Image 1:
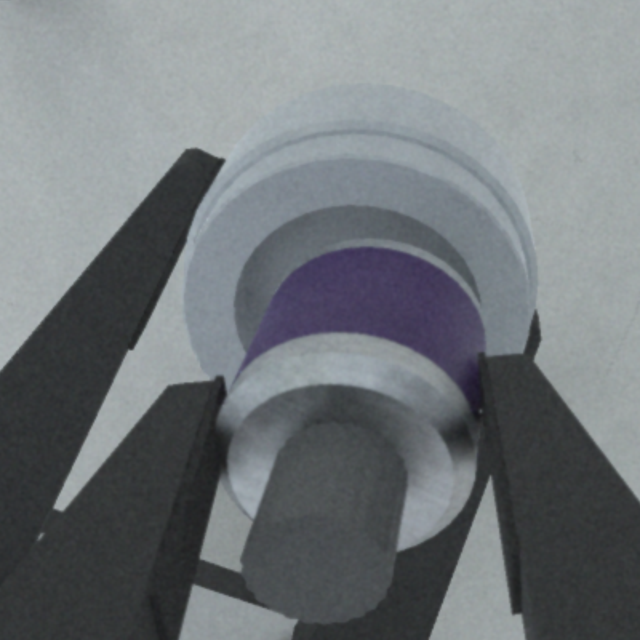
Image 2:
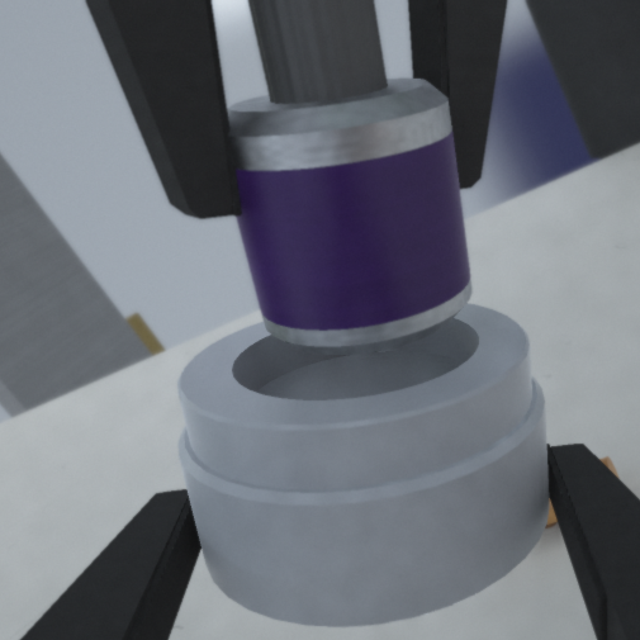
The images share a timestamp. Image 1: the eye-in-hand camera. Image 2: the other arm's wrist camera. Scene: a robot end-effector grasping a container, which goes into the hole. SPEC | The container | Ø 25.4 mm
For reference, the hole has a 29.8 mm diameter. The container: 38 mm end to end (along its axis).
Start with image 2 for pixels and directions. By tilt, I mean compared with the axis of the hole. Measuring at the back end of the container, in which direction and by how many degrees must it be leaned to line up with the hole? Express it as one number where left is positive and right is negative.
-3°
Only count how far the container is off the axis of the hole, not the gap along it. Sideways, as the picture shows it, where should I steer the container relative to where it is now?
Further left
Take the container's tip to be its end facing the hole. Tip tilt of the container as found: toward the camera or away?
As found, the tip is tilted 4° away from the camera.
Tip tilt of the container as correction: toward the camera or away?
As correction, the tip should be tilted 4° toward the camera.
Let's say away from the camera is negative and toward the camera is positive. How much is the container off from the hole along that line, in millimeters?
-1.8 mm
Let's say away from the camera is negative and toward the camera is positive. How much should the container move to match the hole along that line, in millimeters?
+1.8 mm
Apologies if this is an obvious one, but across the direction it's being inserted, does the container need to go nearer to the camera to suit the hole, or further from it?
nearer
